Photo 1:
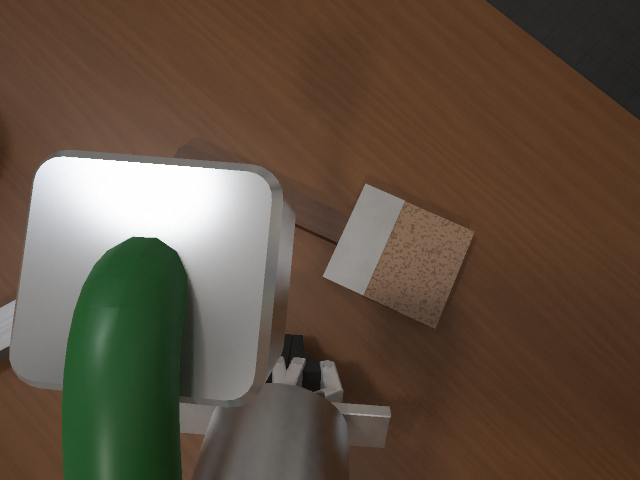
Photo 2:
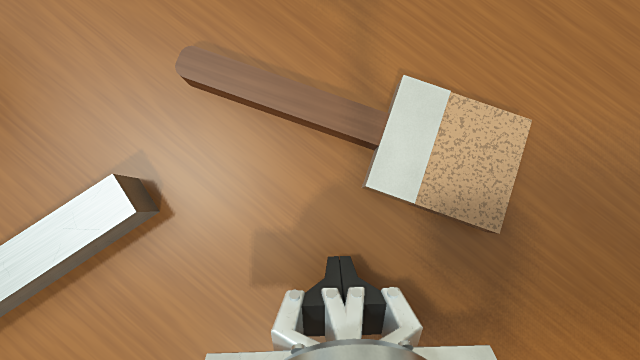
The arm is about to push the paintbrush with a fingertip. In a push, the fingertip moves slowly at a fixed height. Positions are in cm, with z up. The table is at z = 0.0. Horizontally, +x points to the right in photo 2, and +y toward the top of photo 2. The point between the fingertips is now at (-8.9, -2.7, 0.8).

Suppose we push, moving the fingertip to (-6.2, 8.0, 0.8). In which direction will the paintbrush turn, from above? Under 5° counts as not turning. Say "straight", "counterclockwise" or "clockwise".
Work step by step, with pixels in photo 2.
The push goes from (338, 271) to (386, 67).
In photo 2, it goes mostly up.
The center of mass is at (386, 134).
The push's line passes left of the center of mass.
Pushing up, left of the center of mass, turns it clockwise.
Answer: clockwise
